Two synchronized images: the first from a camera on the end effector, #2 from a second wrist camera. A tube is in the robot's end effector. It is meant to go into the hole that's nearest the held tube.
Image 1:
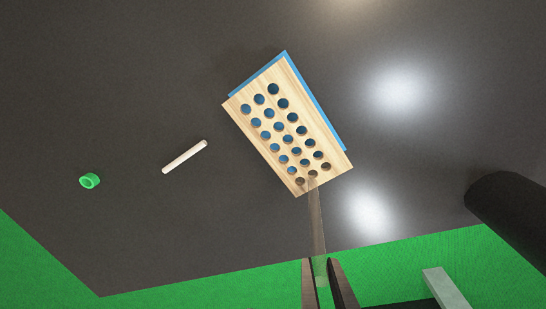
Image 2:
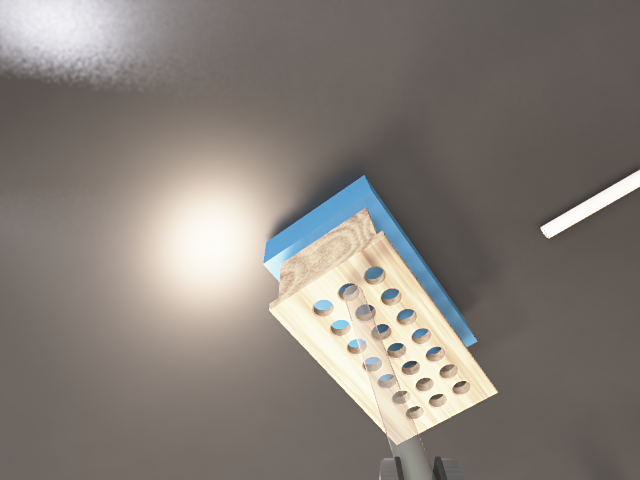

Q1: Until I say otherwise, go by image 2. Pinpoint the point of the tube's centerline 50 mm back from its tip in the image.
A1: [381, 375]
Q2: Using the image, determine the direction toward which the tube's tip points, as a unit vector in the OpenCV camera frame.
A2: [-0.12, -0.44, 0.89]
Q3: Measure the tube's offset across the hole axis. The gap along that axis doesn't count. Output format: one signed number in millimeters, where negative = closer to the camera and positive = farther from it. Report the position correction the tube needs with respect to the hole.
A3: 3.8
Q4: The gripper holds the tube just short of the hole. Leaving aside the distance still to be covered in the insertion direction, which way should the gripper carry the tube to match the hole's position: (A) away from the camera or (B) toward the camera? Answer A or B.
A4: A
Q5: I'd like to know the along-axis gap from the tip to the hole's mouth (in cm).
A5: 0.64 cm
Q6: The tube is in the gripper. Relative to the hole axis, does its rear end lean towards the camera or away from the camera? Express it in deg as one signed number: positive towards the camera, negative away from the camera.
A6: -1
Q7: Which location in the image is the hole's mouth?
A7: [349, 293]
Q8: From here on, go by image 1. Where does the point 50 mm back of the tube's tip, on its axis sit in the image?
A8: [315, 220]
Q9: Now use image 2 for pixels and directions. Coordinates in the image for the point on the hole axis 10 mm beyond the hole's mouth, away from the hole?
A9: [351, 305]
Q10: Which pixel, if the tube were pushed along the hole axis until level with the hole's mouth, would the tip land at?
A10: [351, 285]
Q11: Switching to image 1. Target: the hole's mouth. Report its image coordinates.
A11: [312, 174]
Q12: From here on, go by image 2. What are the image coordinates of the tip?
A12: [352, 293]
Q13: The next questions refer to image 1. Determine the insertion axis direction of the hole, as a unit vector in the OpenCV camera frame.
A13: [0.05, -0.43, 0.90]
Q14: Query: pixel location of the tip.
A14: [312, 181]
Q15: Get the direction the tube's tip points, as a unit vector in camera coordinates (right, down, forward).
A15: [0.12, -0.42, 0.90]
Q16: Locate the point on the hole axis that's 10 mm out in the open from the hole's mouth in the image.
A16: [314, 180]
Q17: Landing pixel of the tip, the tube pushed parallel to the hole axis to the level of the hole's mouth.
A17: [311, 178]
